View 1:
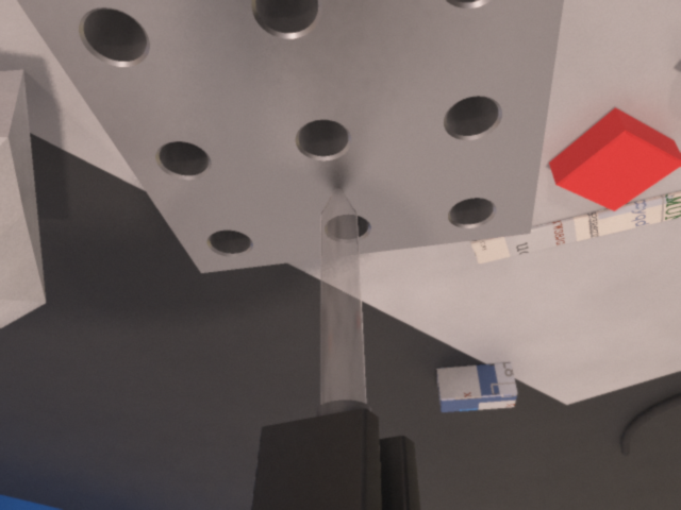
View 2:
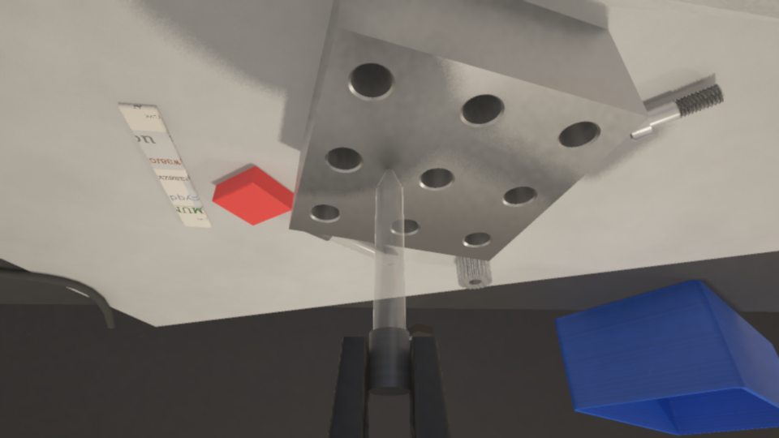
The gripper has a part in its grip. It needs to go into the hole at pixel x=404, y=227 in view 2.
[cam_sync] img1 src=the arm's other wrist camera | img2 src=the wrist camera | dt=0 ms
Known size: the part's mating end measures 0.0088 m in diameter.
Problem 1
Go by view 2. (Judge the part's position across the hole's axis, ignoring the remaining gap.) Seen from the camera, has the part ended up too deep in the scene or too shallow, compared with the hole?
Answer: Too shallow

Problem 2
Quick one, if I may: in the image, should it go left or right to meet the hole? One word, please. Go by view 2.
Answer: right

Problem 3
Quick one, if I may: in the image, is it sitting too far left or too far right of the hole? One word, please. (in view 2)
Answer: left

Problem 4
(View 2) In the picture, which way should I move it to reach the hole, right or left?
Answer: right
